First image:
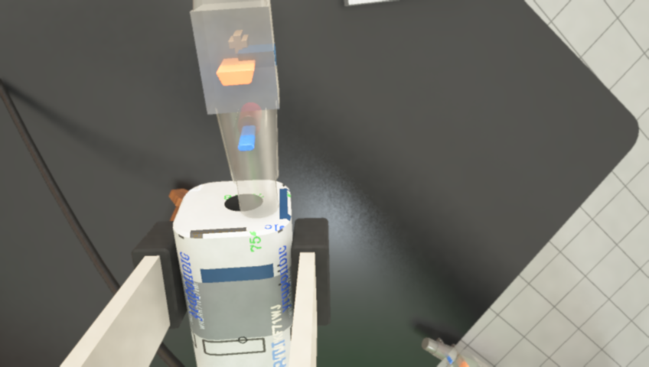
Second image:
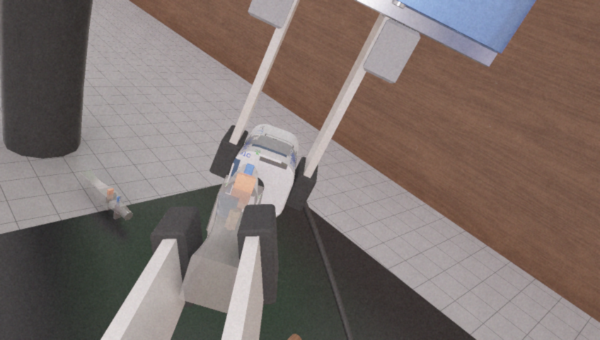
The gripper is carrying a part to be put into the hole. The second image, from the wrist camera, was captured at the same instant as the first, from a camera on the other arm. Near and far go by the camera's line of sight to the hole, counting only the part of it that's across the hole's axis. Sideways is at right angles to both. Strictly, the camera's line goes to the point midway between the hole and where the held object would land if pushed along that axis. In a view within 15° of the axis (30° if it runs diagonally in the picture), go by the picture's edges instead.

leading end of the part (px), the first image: (259, 209)
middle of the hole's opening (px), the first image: (243, 202)
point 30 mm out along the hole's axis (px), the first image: (230, 69)
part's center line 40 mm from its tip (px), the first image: (234, 17)
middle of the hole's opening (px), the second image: (253, 186)
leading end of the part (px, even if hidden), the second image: (247, 174)
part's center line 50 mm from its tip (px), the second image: (228, 231)
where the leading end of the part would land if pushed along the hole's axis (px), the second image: (247, 173)
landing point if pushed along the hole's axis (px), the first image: (260, 210)
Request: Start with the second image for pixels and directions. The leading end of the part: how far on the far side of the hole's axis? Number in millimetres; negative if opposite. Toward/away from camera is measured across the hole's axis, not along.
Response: -4
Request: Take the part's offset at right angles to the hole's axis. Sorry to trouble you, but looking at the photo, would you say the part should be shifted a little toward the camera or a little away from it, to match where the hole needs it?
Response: away
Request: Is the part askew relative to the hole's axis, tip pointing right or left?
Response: left
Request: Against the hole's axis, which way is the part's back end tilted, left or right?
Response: right
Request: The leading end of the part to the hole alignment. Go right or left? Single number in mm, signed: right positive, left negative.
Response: 4
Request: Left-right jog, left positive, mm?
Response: -4 mm
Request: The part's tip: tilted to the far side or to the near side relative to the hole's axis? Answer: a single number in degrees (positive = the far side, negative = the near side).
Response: 1
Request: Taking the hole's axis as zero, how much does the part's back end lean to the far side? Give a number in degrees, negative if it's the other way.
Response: -1
